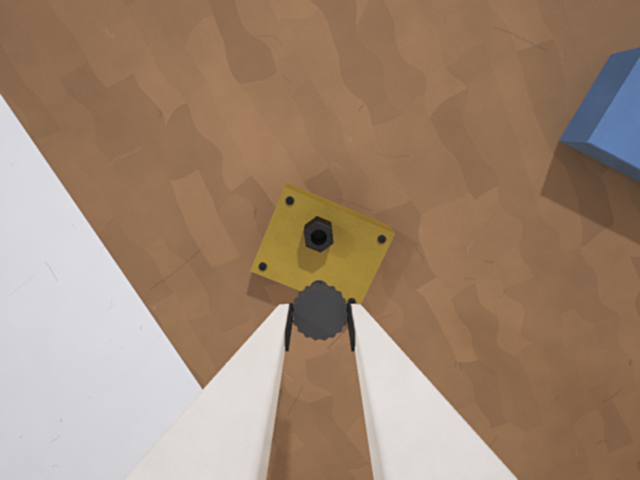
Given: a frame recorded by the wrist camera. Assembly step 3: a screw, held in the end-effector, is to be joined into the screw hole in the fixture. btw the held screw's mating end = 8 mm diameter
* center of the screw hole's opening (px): (318, 237)

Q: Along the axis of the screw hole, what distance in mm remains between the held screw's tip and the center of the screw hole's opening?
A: Can't tell exactly from nearly end-on: probably 45 to 68 mm. A look from the side would help.
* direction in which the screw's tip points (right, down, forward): [-0.02, -0.23, 0.97]
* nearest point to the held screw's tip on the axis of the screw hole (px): (318, 271)

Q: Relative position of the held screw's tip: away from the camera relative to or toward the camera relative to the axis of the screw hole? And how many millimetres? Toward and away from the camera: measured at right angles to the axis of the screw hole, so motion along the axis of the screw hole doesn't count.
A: away, 7 mm

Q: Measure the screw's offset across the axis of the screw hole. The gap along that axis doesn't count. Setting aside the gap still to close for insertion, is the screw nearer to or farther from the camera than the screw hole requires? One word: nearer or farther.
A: farther
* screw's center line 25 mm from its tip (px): (320, 314)

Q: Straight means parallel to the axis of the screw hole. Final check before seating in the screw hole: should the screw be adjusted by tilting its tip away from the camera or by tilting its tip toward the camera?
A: It should be adjusted by tilting its tip 2° toward the camera.

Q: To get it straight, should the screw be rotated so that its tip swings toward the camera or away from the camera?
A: Toward the camera
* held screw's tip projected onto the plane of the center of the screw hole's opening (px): (319, 251)
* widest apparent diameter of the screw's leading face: 19 px
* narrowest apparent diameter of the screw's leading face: 18 px
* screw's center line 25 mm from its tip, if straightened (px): (318, 316)
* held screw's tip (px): (319, 289)

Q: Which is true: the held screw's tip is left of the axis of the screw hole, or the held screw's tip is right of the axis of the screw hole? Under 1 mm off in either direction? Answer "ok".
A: ok
